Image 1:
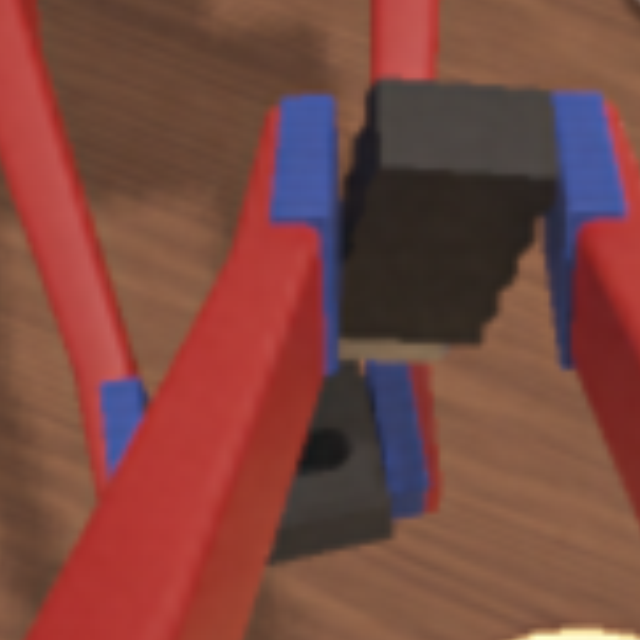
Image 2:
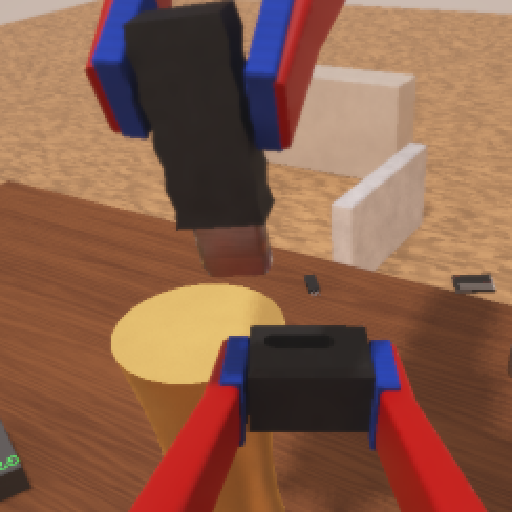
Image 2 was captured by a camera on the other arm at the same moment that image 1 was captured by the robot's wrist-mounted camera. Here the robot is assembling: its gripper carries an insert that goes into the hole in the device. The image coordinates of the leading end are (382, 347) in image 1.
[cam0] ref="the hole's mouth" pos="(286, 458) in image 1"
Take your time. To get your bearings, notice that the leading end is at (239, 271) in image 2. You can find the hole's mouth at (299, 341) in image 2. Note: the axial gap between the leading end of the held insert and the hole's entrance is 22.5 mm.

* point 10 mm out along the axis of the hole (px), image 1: (281, 435)
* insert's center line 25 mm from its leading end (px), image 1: (416, 258)
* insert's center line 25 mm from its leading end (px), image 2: (215, 167)
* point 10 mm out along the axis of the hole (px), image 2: (300, 308)
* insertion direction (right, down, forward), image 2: [-0.03, 0.80, 0.60]
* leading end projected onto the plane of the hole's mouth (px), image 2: (241, 350)
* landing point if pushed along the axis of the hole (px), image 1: (384, 406)
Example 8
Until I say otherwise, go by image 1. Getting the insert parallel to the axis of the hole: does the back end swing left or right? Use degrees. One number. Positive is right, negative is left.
-10
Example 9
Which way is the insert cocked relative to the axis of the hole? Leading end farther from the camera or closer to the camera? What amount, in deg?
1° closer
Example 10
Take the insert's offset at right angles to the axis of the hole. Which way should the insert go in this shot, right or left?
It should go left.
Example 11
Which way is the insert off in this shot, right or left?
It's off to the right.
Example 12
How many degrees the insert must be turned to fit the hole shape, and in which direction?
11° counterclockwise
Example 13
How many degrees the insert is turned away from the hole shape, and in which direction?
11° clockwise
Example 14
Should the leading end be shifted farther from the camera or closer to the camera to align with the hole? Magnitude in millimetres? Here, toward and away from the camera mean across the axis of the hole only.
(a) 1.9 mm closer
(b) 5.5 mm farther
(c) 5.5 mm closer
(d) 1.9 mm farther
c
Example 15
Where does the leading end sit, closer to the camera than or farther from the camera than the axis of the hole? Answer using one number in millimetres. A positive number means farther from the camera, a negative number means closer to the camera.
5.5
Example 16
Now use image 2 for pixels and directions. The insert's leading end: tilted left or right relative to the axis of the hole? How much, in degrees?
10° right
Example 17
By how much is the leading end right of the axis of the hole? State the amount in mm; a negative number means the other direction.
-14.7
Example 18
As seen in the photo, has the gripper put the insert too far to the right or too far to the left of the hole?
It has put it too far to the left.
